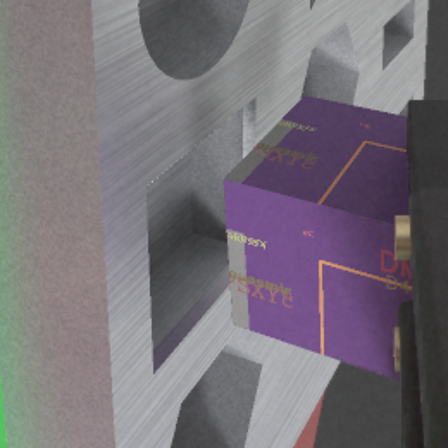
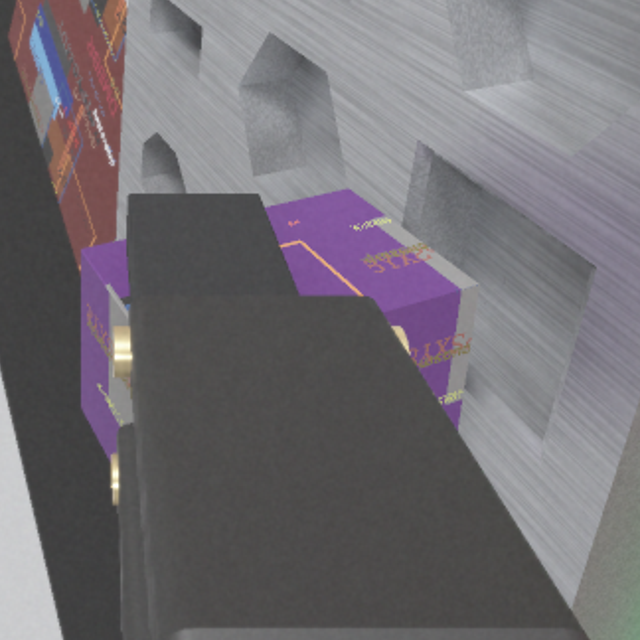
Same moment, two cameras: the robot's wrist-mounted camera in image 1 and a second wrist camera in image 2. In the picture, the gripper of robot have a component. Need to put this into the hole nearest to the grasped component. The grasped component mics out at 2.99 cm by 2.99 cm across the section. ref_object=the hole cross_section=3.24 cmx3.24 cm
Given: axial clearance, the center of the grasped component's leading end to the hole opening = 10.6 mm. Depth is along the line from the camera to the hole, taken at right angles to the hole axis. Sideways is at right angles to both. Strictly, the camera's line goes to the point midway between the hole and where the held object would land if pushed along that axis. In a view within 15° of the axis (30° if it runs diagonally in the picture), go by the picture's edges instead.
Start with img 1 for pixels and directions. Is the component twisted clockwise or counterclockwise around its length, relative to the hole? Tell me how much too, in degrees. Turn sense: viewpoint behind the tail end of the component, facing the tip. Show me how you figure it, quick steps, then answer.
Across its tip, its midline runs from (266, 133) to (272, 268)
Matched to the hole, that would run from (269, 130) to (270, 271)
So it's rolled about 4° counterclockwise
=> counterclockwise, 4 degrees

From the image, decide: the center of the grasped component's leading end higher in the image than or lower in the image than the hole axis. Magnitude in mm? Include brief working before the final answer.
Tip at (269, 202), hole at (209, 224)
Gap along the axis ≈ 10.6 mm
Pushed straight in, it lands at (221, 190)
Its miss has a component of 36.1 px up in the image
Scale that way ≈ 5.64 px/mm
Offset = 36.1 / 5.64 = 6.4 mm
=> higher, 6.4 mm

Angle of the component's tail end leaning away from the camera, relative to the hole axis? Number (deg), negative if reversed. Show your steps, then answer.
Tip at (269, 202)
20 mm back along its center line: (368, 229)
If it were straight, that would be at (368, 228)
The difference has a component of 0.5 px closer to the camera
At about 1.58 px/mm, that's 0.5 / 1.58 = 0.3 mm
Its tail end leans asin(0.3 / 20) = 1° that way, so its tip points farther from the camera
=> -1

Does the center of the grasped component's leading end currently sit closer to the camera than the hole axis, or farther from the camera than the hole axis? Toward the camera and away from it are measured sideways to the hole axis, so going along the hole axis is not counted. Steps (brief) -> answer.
Img 1: tip at (269, 202), hole at (209, 224)
Img 2: tip at (399, 311), hole at (475, 291)
Let g be the gap along the axis, d the offset away from img 1's camera, and s the offset downward in img 1
s ≈ -6.4 mm
In img 1 it looks 9.7 mm out along the axis: 0.89 g + 0.45 d + 0.01 s = 9.7
In img 2 it looks -0.1 mm across the axis (down is positive): -1.0 d - 0.09 s = -0.1
Solving: g = 10.6 mm, d = 0.7 mm
=> farther
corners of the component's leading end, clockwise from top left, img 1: (303, 95), (307, 221), (231, 324), (222, 178)
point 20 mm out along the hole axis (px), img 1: (304, 250)
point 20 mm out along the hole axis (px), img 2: (373, 319)
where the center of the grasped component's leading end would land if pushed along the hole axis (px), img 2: (450, 297)
